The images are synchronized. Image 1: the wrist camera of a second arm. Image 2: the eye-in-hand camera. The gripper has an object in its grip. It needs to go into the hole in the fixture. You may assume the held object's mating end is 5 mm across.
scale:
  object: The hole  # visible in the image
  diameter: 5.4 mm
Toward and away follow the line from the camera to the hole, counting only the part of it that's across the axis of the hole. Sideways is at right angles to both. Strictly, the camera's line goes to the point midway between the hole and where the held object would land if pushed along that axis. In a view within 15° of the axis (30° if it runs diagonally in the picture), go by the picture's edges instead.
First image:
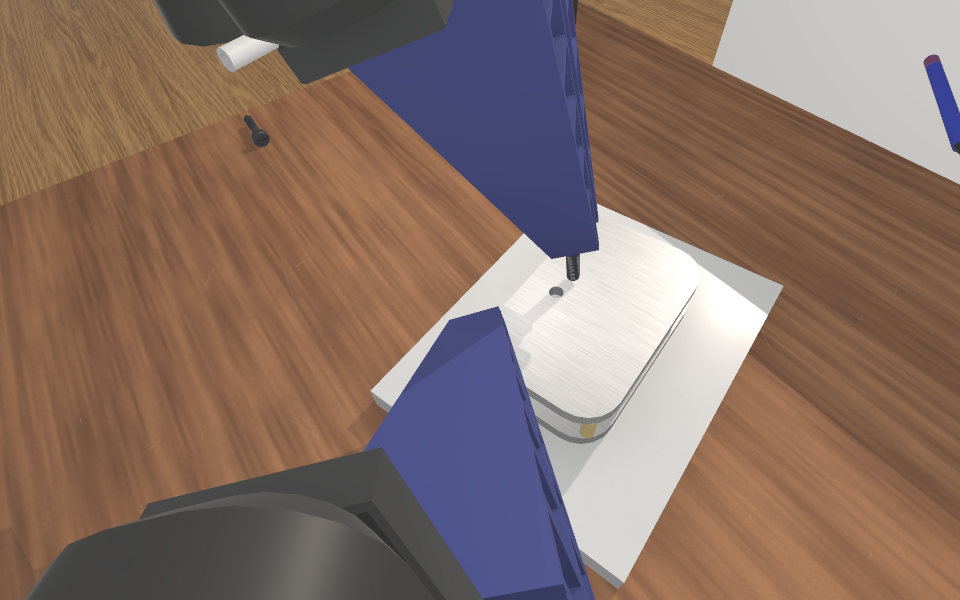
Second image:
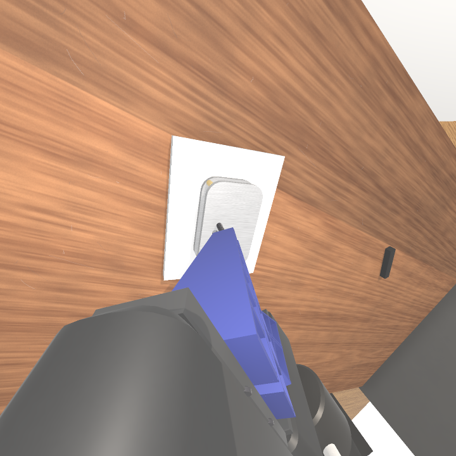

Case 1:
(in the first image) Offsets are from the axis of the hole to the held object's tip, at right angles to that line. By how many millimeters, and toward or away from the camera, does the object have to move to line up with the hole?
7.0 mm toward the camera.
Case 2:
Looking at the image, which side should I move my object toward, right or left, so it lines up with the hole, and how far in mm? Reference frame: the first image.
Left, 5.3 mm
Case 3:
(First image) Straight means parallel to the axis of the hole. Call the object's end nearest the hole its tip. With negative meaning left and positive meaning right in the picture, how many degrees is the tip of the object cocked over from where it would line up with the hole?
5.6°
